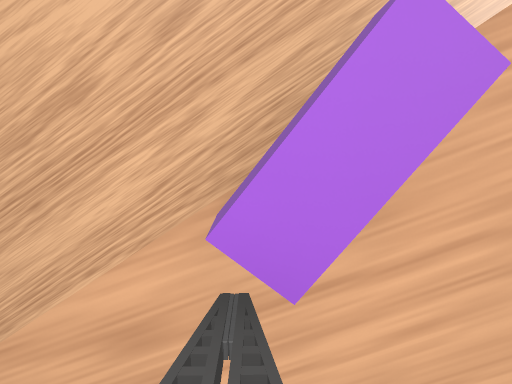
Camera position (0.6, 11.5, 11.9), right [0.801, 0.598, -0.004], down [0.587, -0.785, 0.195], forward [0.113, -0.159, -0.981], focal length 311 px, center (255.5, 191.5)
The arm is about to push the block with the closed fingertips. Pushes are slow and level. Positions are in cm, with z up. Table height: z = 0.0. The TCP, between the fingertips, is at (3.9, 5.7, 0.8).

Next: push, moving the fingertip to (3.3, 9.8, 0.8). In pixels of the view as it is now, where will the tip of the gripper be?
(289, 211)

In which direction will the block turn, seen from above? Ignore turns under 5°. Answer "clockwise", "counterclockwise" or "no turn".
no turn
